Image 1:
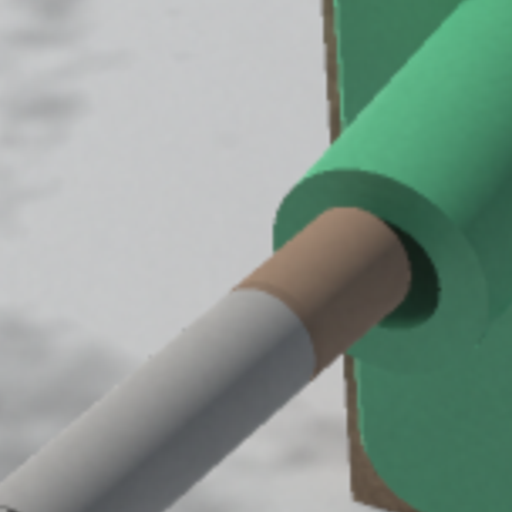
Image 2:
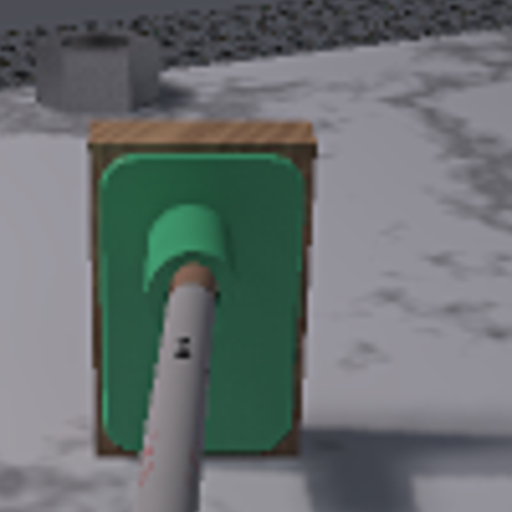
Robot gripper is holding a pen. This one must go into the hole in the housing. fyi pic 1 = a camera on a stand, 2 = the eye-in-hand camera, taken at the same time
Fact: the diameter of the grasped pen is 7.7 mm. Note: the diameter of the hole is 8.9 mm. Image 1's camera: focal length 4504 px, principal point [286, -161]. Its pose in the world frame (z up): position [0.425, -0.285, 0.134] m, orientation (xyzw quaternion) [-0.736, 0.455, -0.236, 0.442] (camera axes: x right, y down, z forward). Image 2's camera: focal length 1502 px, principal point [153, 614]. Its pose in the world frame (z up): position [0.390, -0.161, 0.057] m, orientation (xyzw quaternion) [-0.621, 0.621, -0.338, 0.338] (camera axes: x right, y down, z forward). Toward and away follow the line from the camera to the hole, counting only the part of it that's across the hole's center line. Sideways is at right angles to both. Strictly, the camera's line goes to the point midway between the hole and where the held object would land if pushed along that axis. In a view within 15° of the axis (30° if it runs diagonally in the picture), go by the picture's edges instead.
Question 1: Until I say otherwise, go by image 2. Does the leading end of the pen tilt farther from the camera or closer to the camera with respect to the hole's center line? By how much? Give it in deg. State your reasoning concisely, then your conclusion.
Leading end at [194, 284]
50 mm back along its center line: [181, 384]
If it were straight, that would be at [202, 411]
The difference has a component of 28.2 px closer to the camera
At about 6.52 px/mm, that's 28.2 / 6.52 = 4.3 mm
Its tail end leans asin(4.3 / 50) = 5° that way, so its leading end points farther from the camera
Answer: Farther, 5°

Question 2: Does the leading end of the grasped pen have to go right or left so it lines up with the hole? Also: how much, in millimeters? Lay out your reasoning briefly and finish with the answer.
Leading end at [194, 284], hole at [193, 296]
Gap along the axis ≈ 1.6 mm
Pushed straight in, it lands at [194, 281]
Its miss has a component of 1.7 px right
Scale that way ≈ 5.86 px/mm
Offset = 1.7 / 5.86 = 0.3 mm
Answer: Left, 0.3 mm

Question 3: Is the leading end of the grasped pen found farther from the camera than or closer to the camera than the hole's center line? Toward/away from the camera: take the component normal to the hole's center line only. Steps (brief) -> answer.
Image 2: leading end at [194, 284], hole at [193, 296]
Image 1: leading end at [367, 252], hole at [379, 272]
Let g be the gap along the axis, d the offset away from image 2's camera, and s the offset to the right in image 2
s ≈ 0.3 mm
In image 2 it looks -1.9 mm out along the axis: 0.36 g + 0.93 d = -1.9
In image 1 it looks -0.5 mm out along the axis: 0.7 g + 0.56 d - 0.44 s = -0.5
Solving: g = 1.6 mm, d = -2.7 mm
Answer: Closer

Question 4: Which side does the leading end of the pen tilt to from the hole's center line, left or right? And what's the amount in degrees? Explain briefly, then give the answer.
Leading end at [194, 284]
50 mm back along its center line: [181, 384]
If it were straight, that would be at [202, 411]
The difference has a component of 19.1 px left
At about 7.11 px/mm, that's 19.1 / 7.11 = 2.7 mm
Its tail end leans asin(2.7 / 50) = 3° that way, so its leading end points right
Answer: Right, 3°
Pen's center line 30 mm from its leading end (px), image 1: [108, 475]
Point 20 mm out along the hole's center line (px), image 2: [196, 342]
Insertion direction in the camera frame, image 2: [0.00, -0.54, 0.84]
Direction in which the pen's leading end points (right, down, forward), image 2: [0.06, -0.47, 0.88]
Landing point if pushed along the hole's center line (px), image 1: [378, 239]

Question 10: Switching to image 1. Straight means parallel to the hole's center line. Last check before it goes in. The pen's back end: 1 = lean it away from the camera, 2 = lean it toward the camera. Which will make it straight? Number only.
1
